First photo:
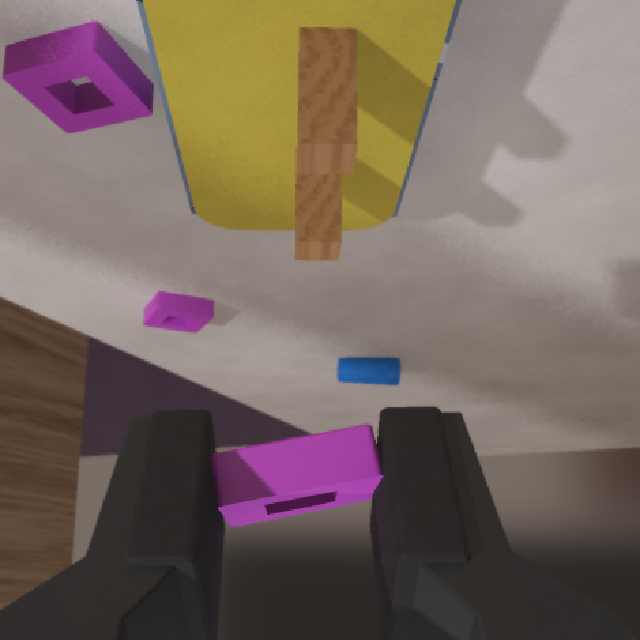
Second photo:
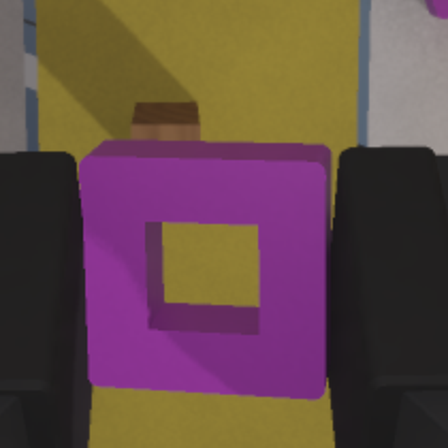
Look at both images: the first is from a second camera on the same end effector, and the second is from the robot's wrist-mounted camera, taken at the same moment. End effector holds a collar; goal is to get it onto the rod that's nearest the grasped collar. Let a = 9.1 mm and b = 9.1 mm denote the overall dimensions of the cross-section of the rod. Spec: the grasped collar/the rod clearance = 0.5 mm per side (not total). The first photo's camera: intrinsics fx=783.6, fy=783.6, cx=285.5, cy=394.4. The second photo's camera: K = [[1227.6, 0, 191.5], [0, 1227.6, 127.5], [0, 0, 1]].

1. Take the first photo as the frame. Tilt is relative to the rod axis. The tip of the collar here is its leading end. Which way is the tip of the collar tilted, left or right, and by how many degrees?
Left, 12 degrees

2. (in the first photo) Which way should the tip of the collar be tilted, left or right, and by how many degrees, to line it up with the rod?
Right, 12 degrees

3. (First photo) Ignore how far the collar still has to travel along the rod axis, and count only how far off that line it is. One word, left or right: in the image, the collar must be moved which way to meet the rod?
right

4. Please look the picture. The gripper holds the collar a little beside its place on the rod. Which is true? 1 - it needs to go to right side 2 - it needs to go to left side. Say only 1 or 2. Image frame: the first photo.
1

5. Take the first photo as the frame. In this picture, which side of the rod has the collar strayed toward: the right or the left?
It has strayed toward the left.

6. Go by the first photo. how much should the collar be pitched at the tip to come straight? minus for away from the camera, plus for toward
+3°

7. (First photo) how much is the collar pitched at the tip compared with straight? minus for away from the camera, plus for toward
-3°
